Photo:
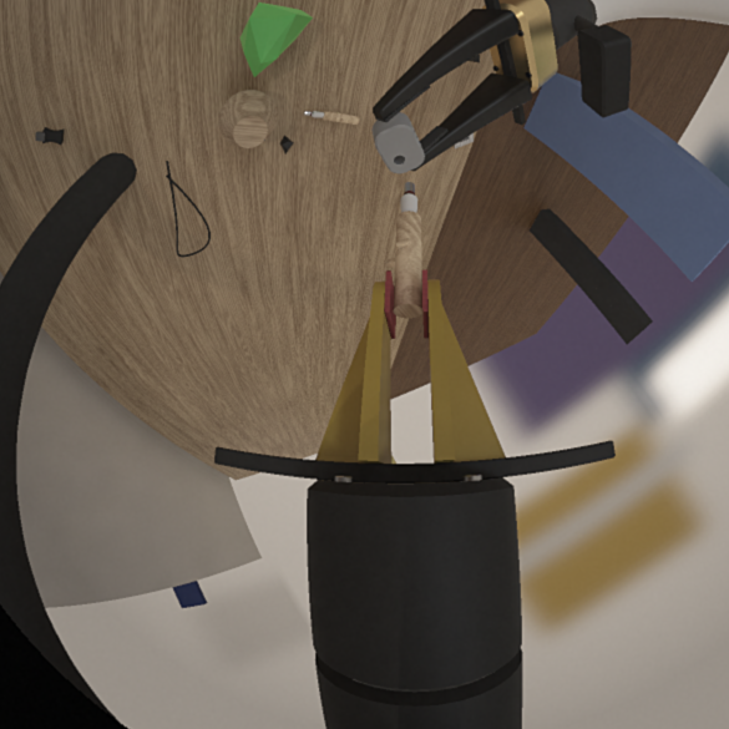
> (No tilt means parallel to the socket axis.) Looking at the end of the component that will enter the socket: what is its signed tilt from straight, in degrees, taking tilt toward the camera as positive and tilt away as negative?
-2.1°

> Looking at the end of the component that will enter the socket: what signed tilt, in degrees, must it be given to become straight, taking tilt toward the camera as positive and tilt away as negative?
2.1°

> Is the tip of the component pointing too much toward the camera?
No

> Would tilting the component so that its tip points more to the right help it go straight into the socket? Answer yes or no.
no

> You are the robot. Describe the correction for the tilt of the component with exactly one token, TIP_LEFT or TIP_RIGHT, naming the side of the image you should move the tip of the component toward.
TIP_LEFT

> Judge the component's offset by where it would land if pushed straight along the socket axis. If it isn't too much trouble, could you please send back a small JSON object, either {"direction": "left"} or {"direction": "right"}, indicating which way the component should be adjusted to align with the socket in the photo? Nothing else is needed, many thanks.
{"direction": "left"}

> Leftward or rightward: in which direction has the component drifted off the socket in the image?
Rightward

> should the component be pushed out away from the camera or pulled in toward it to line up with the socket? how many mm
pushed out away from the camera, 3.3 mm

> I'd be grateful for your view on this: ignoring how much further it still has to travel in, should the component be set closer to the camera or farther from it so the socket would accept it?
farther

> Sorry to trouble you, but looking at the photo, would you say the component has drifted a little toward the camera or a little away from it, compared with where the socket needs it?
toward
